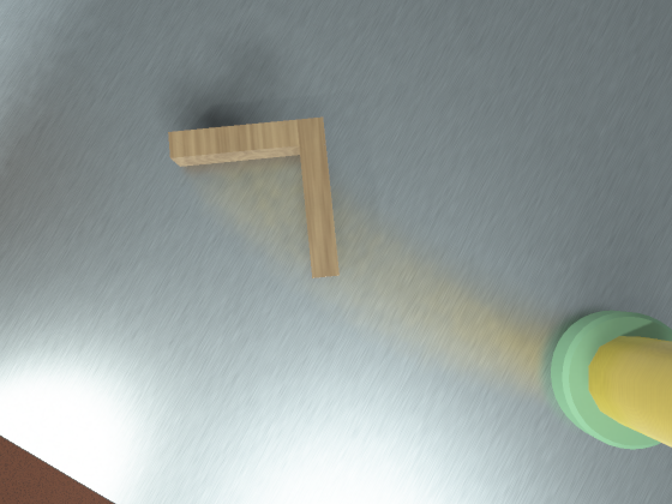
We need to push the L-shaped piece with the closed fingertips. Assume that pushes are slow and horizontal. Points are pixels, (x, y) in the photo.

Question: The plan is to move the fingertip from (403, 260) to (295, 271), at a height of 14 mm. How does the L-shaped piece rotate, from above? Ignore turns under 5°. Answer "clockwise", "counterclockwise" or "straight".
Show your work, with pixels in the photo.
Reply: In the photo, it goes mostly left.
The center of mass is at (281, 174).
The push's line passes below the center of mass.
Pushing left, below the center of mass, turns it clockwise.
Answer: clockwise
